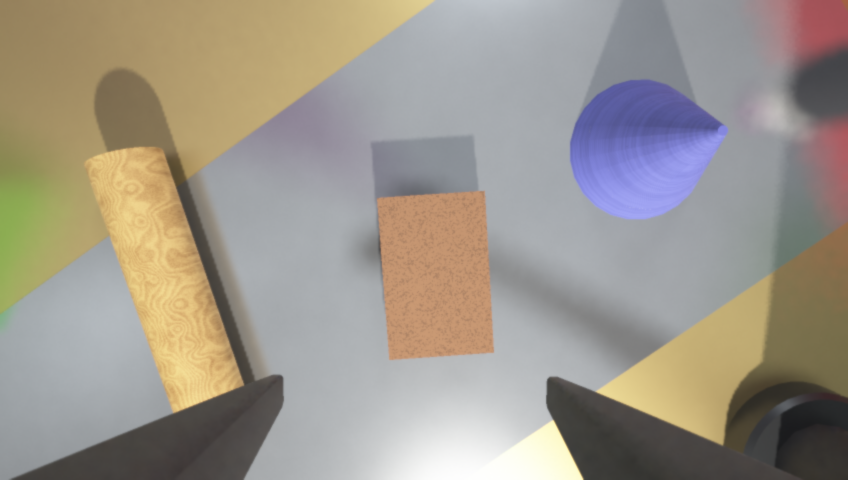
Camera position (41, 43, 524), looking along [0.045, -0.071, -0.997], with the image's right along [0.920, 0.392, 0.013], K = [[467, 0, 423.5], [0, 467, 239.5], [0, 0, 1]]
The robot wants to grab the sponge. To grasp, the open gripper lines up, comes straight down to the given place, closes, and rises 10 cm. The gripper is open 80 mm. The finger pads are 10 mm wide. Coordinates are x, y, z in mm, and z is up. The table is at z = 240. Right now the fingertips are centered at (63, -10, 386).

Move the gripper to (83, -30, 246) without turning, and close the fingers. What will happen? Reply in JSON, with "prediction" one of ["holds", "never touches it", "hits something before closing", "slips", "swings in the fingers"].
{"prediction": "holds"}

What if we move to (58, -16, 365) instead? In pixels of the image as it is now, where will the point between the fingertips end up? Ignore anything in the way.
(396, 374)

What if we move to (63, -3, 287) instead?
(421, 300)
